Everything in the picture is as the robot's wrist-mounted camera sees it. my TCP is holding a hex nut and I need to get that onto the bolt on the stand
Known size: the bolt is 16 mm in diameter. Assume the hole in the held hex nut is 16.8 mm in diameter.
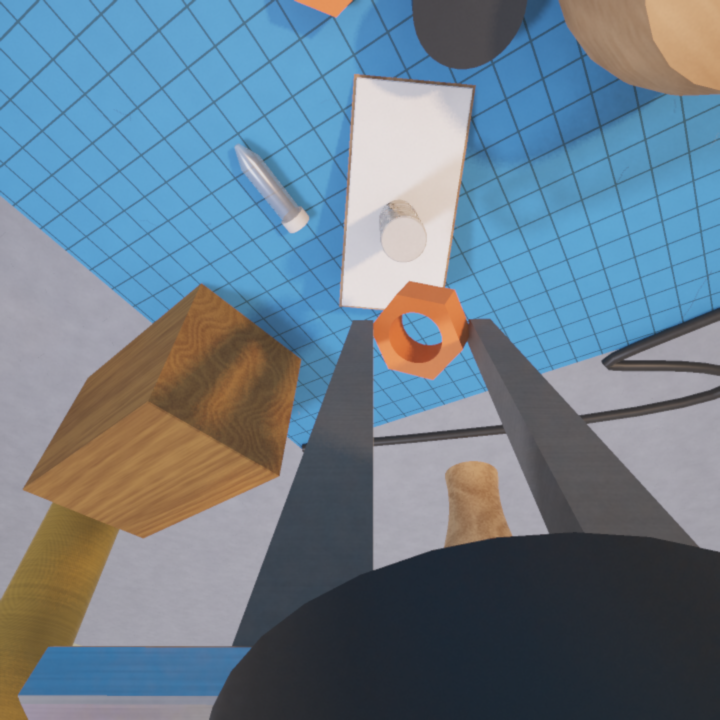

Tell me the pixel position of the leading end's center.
(426, 321)
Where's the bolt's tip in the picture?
(403, 240)
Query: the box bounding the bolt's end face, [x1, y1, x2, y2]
[382, 217, 425, 261]
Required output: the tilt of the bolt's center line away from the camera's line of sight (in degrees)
12°
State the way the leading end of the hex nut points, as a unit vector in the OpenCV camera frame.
[0.37, -0.43, 0.83]
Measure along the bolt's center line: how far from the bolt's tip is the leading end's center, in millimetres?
Hard to tell when looking along the axis: probably 0 to 17 mm. A look from the side would help.
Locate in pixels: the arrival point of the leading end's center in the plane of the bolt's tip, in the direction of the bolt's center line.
(423, 308)
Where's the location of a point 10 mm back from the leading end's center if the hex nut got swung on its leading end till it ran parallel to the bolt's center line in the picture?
(430, 332)
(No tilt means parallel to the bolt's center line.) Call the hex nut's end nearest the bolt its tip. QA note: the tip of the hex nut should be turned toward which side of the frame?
Left
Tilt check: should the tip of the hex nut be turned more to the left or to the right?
left
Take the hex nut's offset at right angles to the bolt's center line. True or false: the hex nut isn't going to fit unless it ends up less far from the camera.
True
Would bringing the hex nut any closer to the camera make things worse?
No
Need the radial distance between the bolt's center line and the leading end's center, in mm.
25 mm
